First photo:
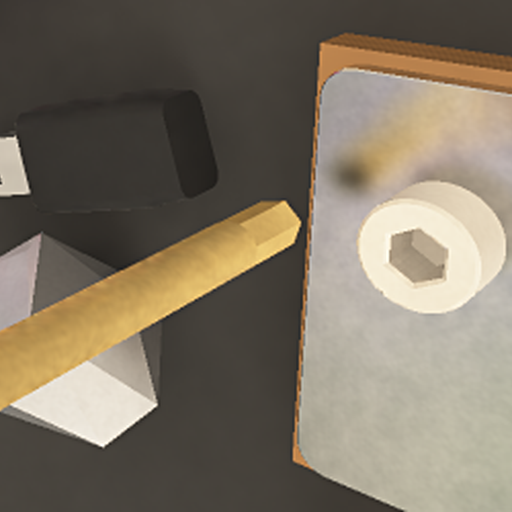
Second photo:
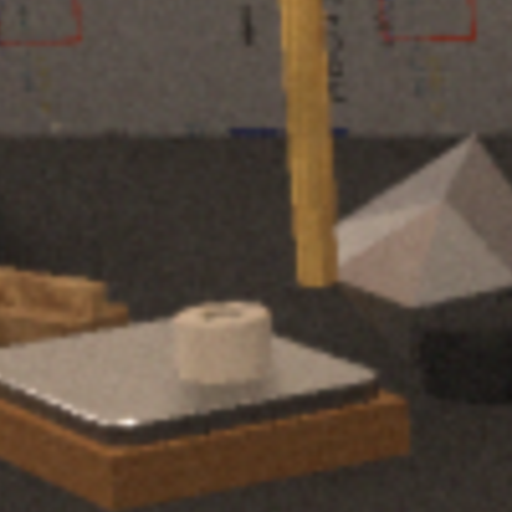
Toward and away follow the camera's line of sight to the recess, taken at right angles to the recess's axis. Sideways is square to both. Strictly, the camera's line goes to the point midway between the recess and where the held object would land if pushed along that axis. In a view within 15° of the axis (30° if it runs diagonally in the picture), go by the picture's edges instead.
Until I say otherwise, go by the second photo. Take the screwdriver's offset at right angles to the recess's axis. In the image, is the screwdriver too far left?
No
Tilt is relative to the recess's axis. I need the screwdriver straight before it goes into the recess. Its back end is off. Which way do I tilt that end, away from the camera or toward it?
Away from the camera.
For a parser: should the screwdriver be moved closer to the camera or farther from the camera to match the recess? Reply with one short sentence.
It should be moved closer to the camera.
